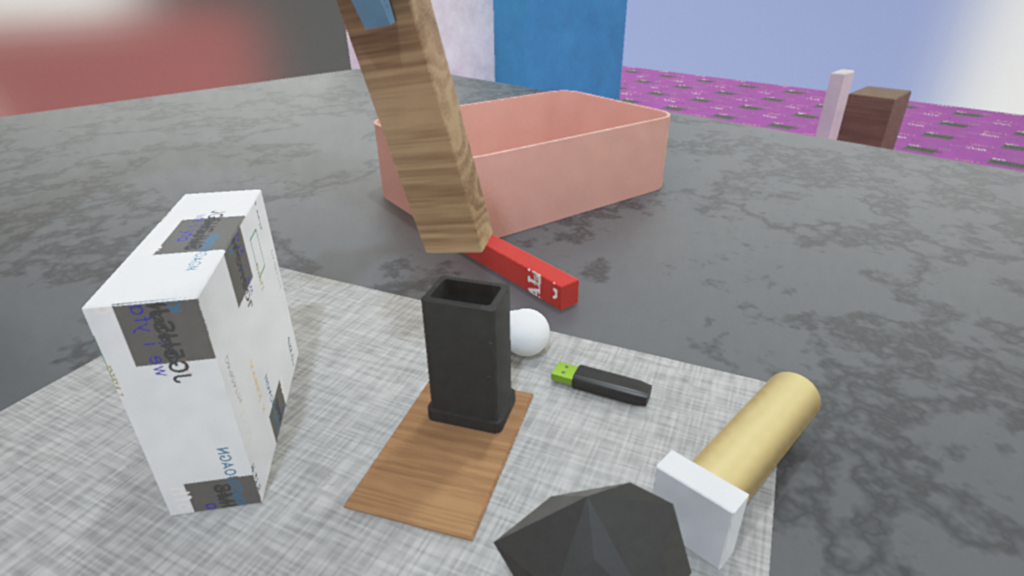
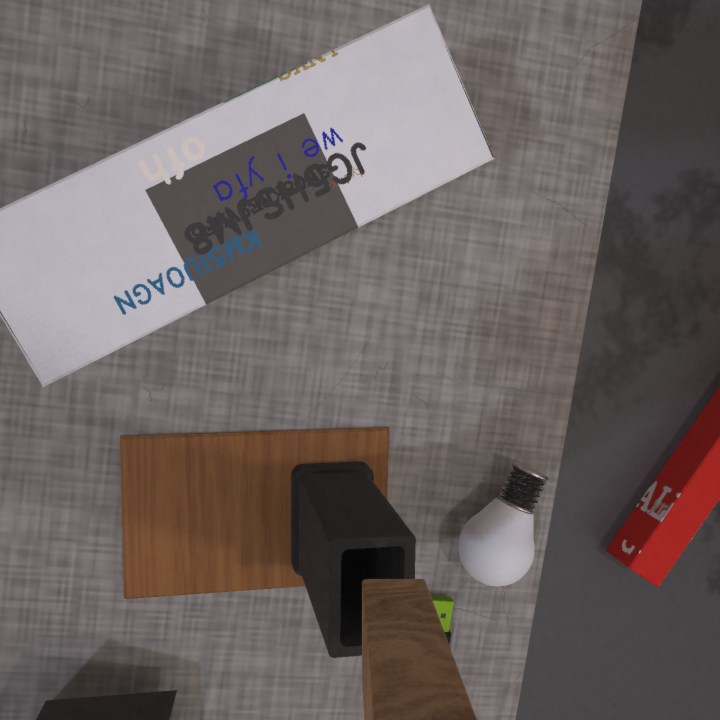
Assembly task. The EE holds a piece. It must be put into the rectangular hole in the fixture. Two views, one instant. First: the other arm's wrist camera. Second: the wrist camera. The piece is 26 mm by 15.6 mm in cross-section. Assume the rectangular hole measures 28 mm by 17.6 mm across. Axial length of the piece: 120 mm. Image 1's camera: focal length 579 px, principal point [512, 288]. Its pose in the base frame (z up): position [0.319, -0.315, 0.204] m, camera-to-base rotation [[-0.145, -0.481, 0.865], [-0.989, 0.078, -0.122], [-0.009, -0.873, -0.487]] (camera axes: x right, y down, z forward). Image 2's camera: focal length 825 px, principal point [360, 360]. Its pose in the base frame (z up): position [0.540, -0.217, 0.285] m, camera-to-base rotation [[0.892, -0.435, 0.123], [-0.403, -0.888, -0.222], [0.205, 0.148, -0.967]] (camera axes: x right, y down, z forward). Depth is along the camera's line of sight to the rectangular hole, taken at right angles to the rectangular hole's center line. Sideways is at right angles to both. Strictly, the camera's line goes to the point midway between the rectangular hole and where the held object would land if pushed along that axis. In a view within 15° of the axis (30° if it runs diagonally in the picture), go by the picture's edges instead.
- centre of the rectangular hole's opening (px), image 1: [466, 291]
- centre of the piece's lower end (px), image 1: [460, 243]
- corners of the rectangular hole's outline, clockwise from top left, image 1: [444, 278], [502, 286], [489, 306], [429, 296]
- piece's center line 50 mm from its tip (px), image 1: [425, 132]
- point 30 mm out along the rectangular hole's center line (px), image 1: [462, 229]
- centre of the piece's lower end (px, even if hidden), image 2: [393, 631]
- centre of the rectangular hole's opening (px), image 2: [372, 596]
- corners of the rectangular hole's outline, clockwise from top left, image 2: [341, 549], [404, 545], [402, 642], [340, 647]
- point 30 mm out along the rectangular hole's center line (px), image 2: [400, 650]
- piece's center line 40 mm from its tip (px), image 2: [406, 698]
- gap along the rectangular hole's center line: 23 mm
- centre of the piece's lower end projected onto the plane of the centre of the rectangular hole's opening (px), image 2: [372, 591]
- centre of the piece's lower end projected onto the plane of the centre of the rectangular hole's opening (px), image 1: [462, 291]
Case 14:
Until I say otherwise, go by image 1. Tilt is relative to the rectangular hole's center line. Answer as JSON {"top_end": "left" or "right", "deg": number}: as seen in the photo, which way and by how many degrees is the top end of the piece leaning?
{"top_end": "left", "deg": 12}
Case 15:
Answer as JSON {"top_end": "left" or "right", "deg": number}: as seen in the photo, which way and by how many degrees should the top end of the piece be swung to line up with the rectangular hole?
{"top_end": "right", "deg": 12}
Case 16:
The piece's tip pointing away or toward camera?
away
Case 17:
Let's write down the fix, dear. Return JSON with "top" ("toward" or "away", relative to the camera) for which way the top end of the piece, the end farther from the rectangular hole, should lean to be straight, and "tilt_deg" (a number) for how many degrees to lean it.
{"top": "away", "tilt_deg": 7}
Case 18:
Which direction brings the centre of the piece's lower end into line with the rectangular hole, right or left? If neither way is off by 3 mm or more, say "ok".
ok
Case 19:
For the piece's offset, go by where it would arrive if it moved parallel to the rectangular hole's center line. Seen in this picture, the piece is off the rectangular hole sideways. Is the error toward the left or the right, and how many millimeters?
Toward the left, 1 mm
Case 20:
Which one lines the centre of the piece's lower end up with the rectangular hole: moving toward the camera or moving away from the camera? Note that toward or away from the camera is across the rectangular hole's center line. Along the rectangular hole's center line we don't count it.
toward
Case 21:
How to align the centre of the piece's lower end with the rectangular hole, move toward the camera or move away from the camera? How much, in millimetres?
toward, 1 mm
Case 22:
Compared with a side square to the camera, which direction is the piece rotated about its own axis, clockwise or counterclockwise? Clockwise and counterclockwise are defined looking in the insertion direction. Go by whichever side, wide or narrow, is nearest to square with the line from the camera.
clockwise
